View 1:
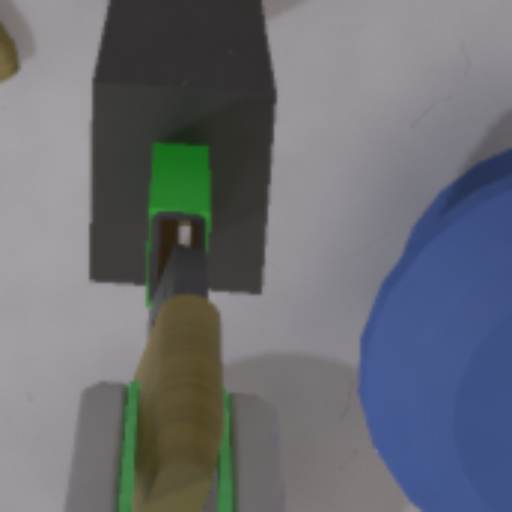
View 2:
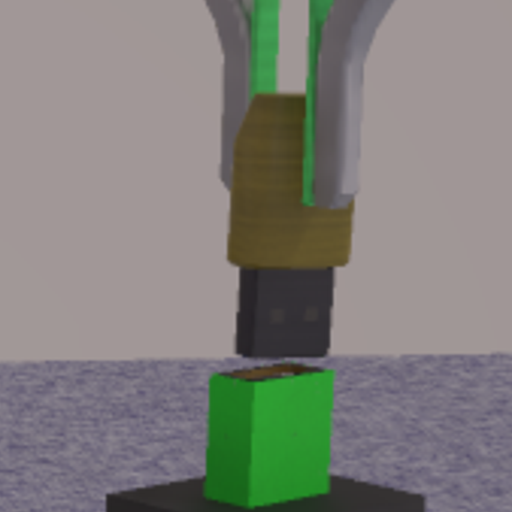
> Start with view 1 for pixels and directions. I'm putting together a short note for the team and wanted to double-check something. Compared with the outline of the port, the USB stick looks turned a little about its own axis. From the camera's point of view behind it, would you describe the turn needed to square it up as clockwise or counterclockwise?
Counterclockwise

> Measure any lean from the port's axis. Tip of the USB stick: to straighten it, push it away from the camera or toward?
Away

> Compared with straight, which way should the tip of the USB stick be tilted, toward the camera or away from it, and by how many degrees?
Away from the camera, 2°

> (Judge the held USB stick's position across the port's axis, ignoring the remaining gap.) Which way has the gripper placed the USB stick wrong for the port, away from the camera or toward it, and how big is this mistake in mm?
Away from the camera, 1.8 mm.

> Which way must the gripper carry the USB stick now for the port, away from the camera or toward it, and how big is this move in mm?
Toward the camera, 1.8 mm.

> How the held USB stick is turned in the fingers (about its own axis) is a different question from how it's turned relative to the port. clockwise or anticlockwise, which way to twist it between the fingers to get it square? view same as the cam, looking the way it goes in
anticlockwise

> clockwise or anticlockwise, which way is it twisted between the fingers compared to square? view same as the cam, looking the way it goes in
clockwise
